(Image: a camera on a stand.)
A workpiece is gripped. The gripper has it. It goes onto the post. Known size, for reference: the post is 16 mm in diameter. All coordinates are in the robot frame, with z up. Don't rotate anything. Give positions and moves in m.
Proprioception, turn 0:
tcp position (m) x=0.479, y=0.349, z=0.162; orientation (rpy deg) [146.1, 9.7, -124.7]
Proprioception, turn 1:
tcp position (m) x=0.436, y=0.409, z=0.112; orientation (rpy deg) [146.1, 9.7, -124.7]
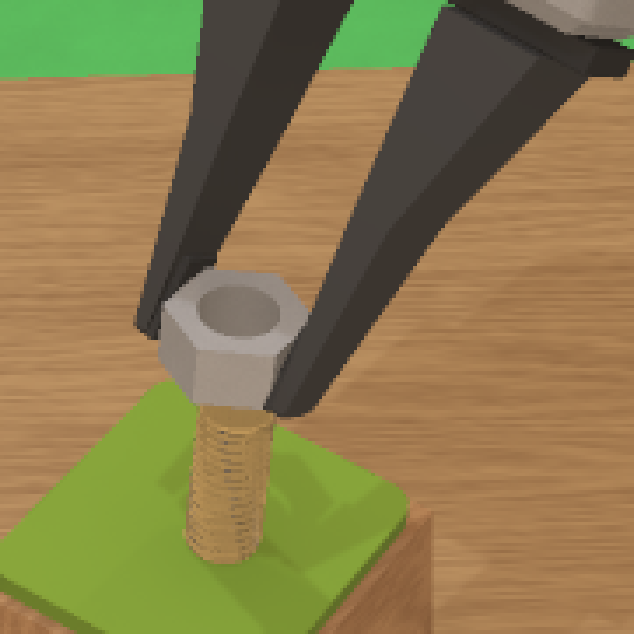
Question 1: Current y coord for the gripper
0.409
